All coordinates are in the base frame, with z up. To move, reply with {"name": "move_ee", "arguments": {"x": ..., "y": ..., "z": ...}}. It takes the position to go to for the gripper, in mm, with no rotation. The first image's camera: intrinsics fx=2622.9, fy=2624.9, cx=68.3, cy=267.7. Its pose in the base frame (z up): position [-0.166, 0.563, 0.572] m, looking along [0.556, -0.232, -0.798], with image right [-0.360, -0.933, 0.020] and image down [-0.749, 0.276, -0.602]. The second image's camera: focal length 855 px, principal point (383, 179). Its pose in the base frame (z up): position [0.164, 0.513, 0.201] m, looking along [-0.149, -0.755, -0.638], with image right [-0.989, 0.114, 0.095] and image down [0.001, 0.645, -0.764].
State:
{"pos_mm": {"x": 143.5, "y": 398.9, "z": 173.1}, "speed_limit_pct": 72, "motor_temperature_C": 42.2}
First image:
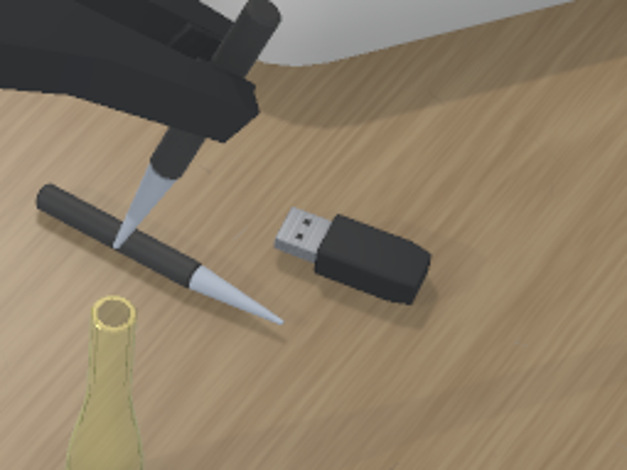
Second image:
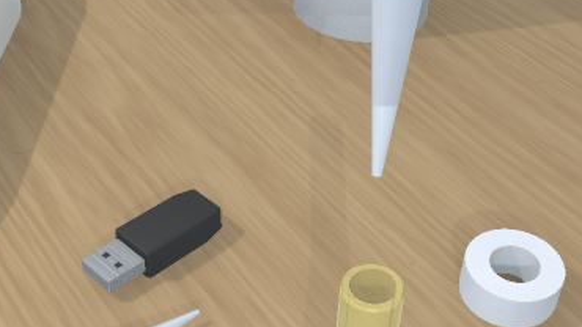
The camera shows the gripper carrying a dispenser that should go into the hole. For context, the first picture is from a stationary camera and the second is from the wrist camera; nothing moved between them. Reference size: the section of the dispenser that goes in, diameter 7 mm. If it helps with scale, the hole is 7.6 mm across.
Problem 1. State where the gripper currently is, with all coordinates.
{"x": 143.5, "y": 398.9, "z": 173.1}
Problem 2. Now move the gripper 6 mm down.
{"name": "move_ee", "arguments": {"x": 143.5, "y": 398.9, "z": 167.1}}
